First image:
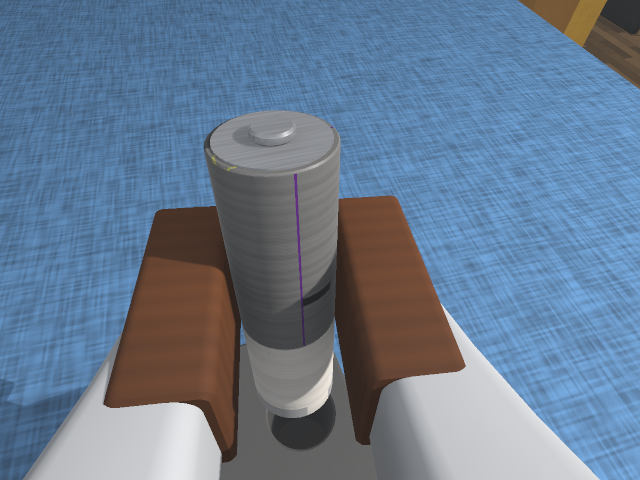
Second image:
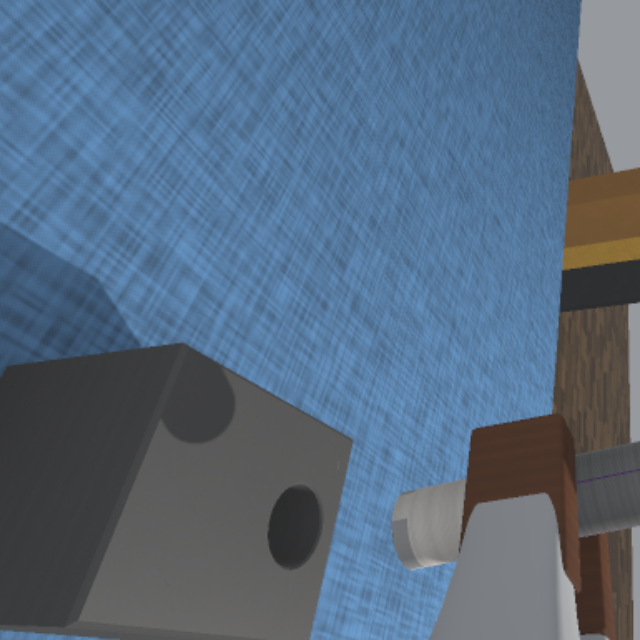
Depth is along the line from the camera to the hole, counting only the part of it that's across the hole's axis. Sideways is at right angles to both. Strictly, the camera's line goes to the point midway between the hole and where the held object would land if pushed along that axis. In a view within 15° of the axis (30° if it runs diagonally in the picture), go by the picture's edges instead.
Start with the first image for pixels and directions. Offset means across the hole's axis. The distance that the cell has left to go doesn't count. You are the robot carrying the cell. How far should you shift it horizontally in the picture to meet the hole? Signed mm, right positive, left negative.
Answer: +1.0 mm

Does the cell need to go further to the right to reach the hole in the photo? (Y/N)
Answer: Y

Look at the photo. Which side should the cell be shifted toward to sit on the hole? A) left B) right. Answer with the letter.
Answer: B

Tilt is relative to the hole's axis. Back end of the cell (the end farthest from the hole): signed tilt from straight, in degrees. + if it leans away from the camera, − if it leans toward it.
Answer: 10°

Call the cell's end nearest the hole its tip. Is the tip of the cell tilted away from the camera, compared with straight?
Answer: No

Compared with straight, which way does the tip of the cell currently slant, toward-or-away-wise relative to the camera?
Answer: Toward the camera

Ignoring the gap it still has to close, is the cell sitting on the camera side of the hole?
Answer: Yes

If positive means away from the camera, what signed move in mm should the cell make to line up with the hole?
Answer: +2.2 mm
